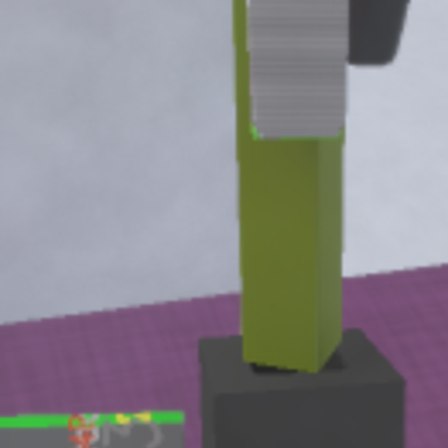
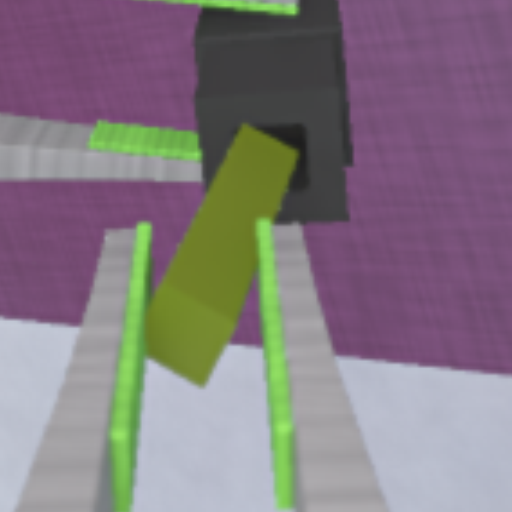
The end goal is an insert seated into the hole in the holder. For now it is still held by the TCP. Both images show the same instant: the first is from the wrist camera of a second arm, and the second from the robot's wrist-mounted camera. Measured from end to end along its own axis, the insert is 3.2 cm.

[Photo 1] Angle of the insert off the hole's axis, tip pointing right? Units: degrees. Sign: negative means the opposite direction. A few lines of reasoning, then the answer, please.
Tip at (293, 349)
10 mm back along its center line: (292, 247)
If it were straight, that would be at (292, 242)
The difference has a component of 0.1 px right
At about 11.34 px/mm, that's 0.1 / 11.34 = 0.0 mm
Its tail end leans asin(0.0 / 10) = 0° that way
Answer: 0

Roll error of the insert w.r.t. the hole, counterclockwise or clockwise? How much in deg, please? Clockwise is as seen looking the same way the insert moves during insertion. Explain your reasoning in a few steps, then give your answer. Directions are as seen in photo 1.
Across its tip, its midline runs from (256, 343) to (330, 355)
Matched to the hole, that would run from (254, 352) to (331, 346)
So it's rolled about 30° clockwise
Answer: clockwise, 30 degrees

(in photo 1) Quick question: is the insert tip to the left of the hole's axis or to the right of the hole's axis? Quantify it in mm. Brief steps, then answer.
Tip at (293, 349), hole at (294, 357)
Gap along the axis ≈ 1.3 mm
Pushed straight in, it lands at (293, 363)
Its miss has a component of 1.6 px left
Scale that way ≈ 10.8 px/mm
Offset = 1.6 / 10.8 = 0.1 mm
Answer: left, 0.1 mm

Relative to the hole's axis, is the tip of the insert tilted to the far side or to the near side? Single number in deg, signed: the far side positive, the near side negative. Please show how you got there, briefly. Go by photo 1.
Tip at (293, 349)
10 mm back along its center line: (292, 247)
If it were straight, that would be at (292, 242)
The difference has a component of 3.6 px to the near side
At about 2.17 px/mm, that's 3.6 / 2.17 = 1.7 mm
Its tail end leans asin(1.7 / 10) = 10° that way, so its tip points to the far side
Answer: 10

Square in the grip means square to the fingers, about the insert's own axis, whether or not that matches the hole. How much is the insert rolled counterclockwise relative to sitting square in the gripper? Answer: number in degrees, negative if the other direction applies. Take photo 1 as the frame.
-26

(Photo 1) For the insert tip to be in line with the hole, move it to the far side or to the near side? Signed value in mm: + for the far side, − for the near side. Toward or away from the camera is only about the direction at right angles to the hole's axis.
1.6

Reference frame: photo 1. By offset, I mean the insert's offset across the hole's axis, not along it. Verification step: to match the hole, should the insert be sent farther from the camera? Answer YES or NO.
YES
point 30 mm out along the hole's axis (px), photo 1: (292, 25)
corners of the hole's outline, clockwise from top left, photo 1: (245, 347), (328, 342), (347, 368), (257, 374)
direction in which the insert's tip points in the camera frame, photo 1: [-0.01, 0.92, 0.38]
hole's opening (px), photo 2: (272, 160)
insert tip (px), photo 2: (258, 163)
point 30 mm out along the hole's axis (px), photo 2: (266, 320)
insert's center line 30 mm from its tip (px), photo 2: (189, 318)
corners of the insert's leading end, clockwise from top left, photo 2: (243, 122), (299, 152), (273, 203), (218, 173)
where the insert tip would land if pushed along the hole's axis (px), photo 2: (258, 158)
